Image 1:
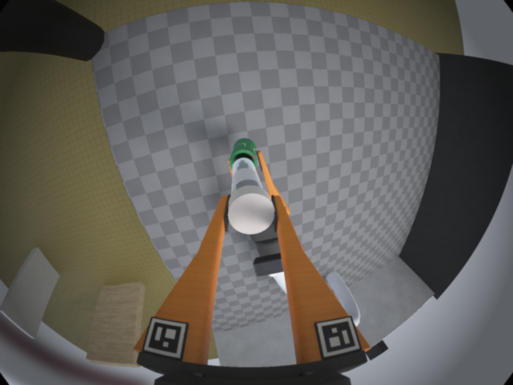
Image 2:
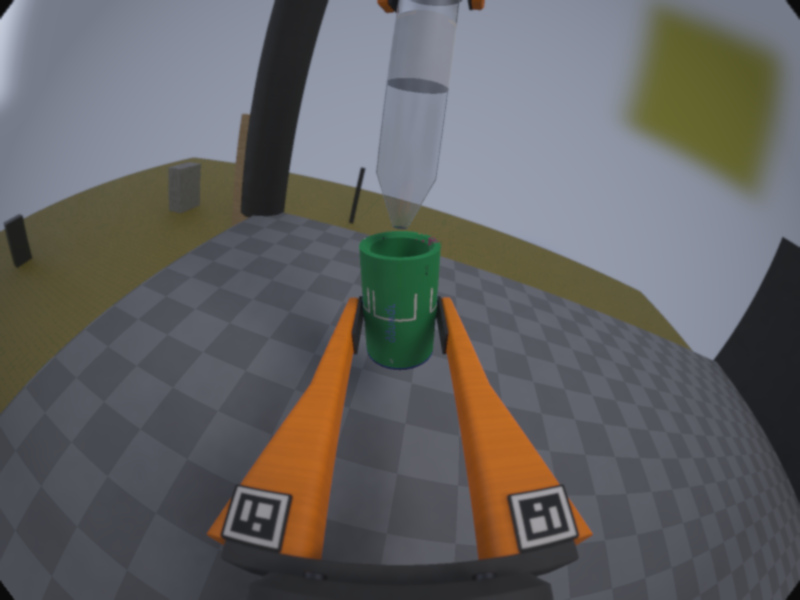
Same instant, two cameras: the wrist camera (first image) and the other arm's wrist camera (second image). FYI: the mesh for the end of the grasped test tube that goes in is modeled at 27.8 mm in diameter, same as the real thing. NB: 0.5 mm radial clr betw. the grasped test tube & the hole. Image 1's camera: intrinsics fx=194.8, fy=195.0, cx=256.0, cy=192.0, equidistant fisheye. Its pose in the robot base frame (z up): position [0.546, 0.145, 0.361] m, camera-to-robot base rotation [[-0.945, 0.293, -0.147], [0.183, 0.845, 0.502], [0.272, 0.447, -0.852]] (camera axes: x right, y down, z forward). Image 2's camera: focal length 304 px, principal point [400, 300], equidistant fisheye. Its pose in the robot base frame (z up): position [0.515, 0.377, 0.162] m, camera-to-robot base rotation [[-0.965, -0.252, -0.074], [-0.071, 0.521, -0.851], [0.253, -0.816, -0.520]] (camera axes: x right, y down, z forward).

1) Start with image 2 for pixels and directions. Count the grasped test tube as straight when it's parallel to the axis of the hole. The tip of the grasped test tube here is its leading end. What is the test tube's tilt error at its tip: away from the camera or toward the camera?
The tip is off by 5° toward the camera.
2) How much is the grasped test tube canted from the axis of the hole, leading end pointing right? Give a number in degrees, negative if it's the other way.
-7
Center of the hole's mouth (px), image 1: [243, 163]
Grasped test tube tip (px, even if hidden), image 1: [242, 163]
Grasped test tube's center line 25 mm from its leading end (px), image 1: [243, 168]
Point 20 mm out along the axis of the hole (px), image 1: [242, 168]
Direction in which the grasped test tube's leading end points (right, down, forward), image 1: [-0.11, -0.40, 0.91]
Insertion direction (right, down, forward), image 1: [-0.02, -0.51, 0.86]
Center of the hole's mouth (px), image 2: [399, 243]
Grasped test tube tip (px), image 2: [399, 227]
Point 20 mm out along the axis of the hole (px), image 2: [399, 202]
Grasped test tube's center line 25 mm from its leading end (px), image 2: [406, 175]
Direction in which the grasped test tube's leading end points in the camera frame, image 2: [-0.12, 0.89, 0.44]
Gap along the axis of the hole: 7.4 mm
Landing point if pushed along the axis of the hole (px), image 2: [399, 241]
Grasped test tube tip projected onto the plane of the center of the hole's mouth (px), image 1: [242, 161]
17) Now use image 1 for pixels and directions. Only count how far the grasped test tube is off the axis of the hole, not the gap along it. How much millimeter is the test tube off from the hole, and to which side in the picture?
0.9 mm to the left
